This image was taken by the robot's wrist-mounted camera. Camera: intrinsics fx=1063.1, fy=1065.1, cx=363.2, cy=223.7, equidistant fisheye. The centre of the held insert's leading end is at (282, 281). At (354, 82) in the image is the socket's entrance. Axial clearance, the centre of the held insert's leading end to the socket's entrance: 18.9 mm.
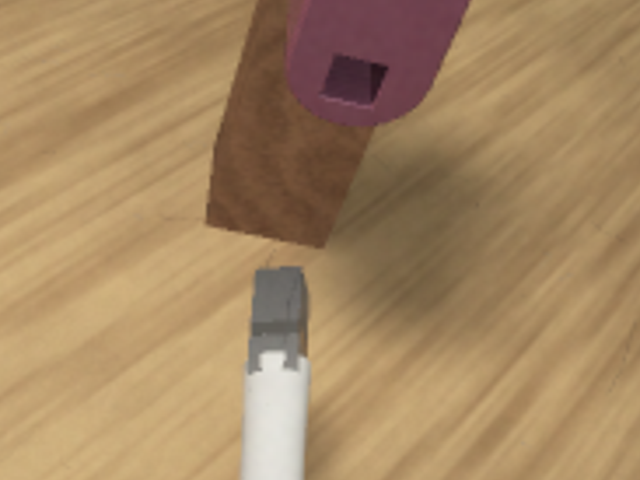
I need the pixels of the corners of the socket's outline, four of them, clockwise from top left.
(335, 54), (388, 67), (371, 108), (320, 96)

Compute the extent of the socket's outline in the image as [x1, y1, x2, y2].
[320, 54, 388, 108]

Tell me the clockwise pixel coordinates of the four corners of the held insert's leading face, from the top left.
(254, 268), (301, 264), (309, 294), (264, 298)

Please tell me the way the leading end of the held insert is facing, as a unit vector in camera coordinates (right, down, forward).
[0.00, -0.73, 0.68]

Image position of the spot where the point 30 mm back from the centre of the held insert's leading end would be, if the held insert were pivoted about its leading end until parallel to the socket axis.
(276, 443)

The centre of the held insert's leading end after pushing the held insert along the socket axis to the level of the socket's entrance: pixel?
(286, 197)

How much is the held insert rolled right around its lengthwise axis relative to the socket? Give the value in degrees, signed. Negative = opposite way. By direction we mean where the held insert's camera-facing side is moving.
-24.7

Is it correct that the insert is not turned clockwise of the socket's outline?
Yes

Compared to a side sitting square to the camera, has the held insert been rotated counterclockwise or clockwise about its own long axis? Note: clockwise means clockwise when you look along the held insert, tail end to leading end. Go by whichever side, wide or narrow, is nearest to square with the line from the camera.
Counterclockwise

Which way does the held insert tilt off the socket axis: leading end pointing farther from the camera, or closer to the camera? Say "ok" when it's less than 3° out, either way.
ok

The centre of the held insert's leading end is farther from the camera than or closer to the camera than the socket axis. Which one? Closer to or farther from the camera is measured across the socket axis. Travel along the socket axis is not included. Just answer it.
Farther

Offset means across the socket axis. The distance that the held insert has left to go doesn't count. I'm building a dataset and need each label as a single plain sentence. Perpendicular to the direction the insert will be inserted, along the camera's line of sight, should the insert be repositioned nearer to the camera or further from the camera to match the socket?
It should be repositioned nearer to the camera.
